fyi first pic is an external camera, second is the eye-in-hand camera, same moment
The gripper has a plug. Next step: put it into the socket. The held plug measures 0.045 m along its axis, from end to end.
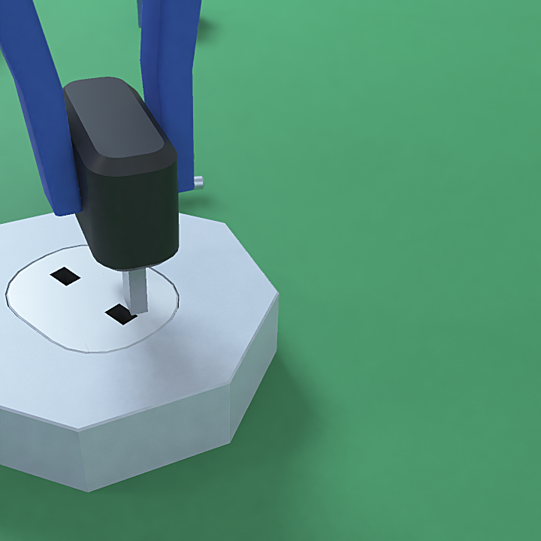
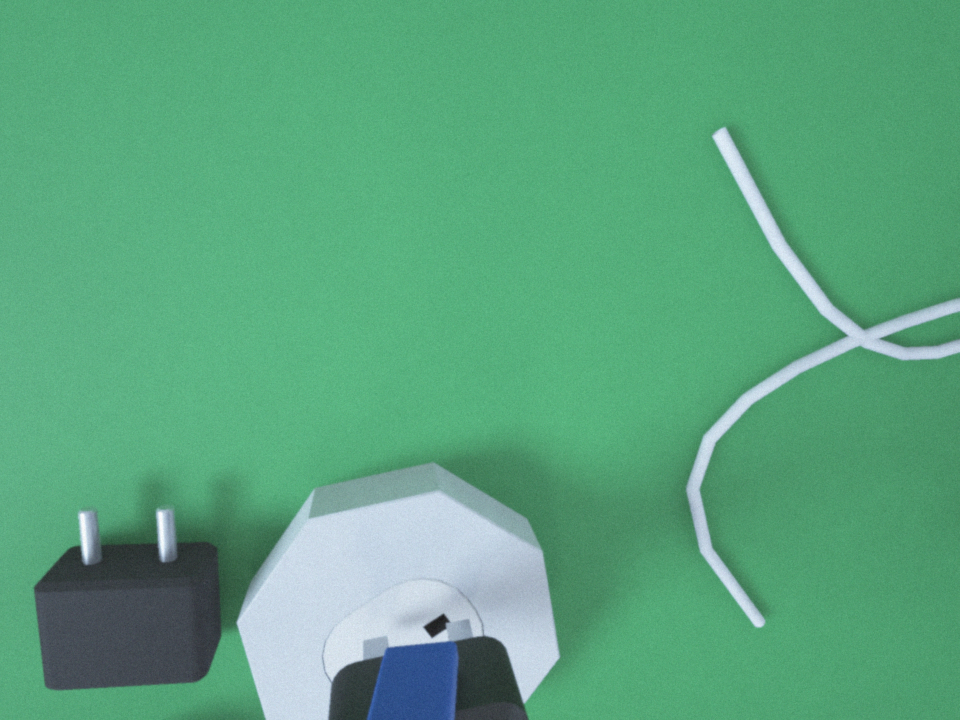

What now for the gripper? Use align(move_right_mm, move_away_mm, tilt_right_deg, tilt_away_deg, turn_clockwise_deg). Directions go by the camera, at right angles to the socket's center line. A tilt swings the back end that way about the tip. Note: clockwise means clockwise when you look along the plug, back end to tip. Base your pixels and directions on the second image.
align(-3.8, 7.6, -1, 1, -25)
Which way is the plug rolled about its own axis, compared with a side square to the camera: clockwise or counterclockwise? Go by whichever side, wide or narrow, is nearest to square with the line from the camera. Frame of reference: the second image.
Counterclockwise
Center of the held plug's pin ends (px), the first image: (123, 280)
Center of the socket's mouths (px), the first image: (92, 294)
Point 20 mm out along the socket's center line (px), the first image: (84, 229)
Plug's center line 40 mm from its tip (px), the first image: (113, 135)
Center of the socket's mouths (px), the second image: (404, 647)
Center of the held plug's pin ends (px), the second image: (417, 634)
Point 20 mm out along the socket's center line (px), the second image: (407, 698)
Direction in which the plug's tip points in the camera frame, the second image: [-0.15, -0.20, 0.97]
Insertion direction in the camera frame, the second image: [-0.14, -0.23, 0.96]
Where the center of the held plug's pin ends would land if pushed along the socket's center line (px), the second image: (416, 621)
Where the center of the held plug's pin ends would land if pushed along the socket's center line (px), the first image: (125, 298)
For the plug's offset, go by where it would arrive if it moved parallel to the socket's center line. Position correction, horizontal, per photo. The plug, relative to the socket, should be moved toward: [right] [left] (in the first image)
Left
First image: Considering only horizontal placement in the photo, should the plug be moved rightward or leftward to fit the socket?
It should be moved leftward.
